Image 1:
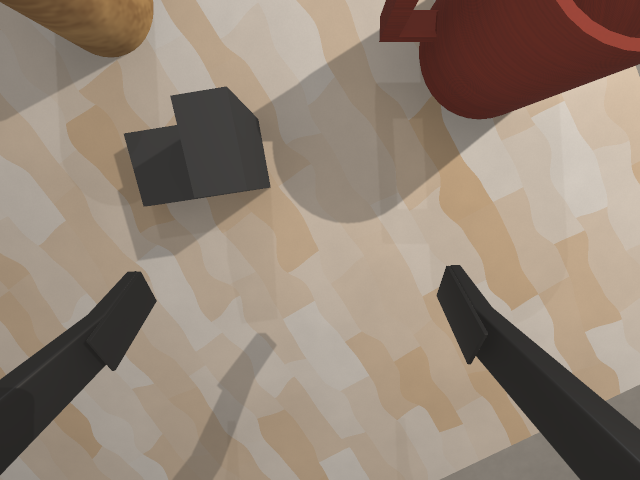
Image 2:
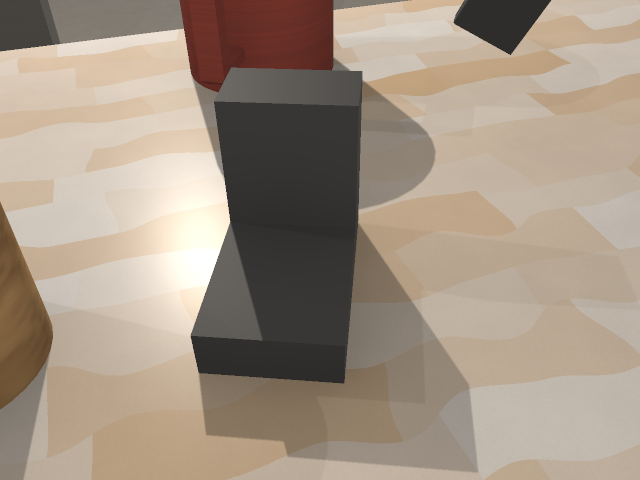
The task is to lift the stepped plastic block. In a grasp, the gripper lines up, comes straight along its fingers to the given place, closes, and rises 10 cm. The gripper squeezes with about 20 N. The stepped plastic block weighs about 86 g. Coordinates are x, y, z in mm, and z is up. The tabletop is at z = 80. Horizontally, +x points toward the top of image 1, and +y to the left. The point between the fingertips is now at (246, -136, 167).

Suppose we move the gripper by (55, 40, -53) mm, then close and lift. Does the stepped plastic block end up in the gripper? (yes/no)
yes

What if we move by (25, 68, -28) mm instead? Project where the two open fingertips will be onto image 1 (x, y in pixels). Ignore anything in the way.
(31, 211) and (269, 206)

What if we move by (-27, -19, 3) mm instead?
(204, 356) and (488, 351)
